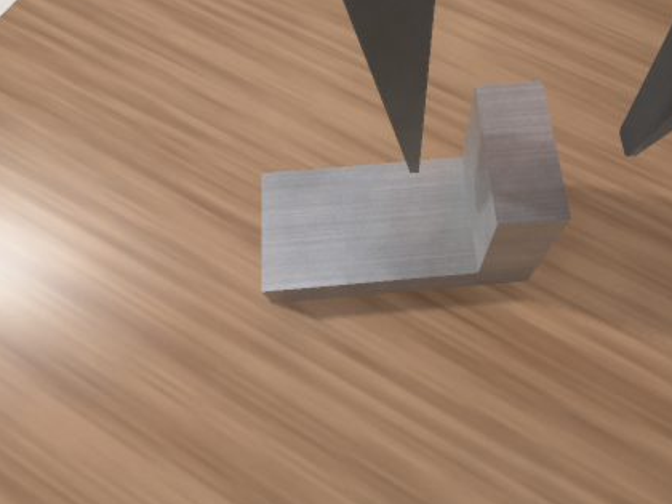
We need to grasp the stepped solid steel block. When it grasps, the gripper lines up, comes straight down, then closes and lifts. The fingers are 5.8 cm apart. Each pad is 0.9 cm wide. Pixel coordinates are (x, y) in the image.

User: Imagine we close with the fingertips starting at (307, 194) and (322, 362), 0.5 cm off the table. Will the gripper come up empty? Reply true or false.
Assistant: true
